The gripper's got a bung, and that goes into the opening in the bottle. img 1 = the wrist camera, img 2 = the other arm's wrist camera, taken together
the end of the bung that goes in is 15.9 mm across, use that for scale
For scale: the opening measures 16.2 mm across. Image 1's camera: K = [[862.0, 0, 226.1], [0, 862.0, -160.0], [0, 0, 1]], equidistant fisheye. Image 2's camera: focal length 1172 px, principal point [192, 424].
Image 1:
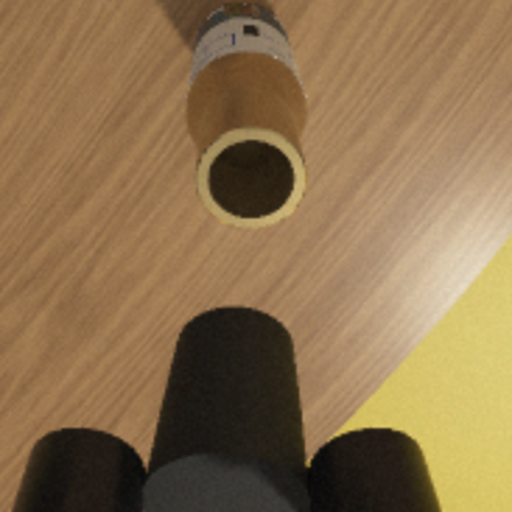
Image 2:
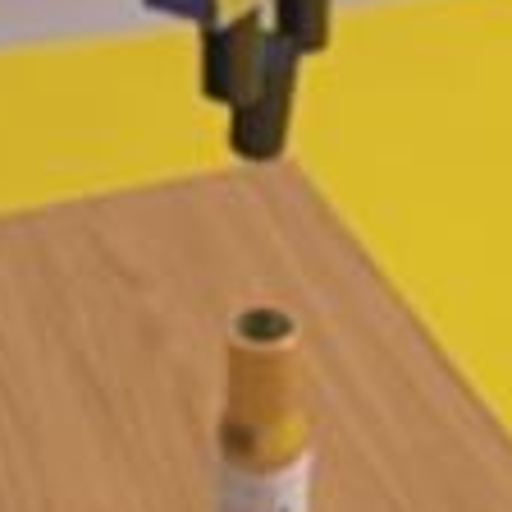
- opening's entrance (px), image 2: [263, 325]
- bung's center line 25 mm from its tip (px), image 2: [265, 52]
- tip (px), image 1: [235, 350]
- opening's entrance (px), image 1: [251, 180]
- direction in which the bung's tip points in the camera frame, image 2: [-0.03, 0.66, 0.75]

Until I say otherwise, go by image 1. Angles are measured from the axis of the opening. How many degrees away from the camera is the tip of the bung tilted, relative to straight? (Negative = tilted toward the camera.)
-7°

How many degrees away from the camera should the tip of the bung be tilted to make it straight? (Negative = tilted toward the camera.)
7°

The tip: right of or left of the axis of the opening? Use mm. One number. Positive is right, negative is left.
-4

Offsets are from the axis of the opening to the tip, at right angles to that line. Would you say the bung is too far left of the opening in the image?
Yes
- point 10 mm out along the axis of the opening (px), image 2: [263, 296]
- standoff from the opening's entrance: 58 mm
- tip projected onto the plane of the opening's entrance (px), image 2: [255, 331]
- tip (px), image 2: [256, 144]

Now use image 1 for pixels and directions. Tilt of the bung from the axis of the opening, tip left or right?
right
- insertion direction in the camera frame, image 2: [0.03, 0.73, 0.68]
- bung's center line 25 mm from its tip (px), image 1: [226, 497]
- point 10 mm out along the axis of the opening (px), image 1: [252, 201]
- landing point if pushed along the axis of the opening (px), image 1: [232, 179]

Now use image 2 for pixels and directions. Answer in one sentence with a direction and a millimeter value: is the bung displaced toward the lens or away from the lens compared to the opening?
It is displaced 3 mm toward the lens.

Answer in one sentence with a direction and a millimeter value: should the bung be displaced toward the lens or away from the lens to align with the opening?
It should be displaced 3 mm away from the lens.
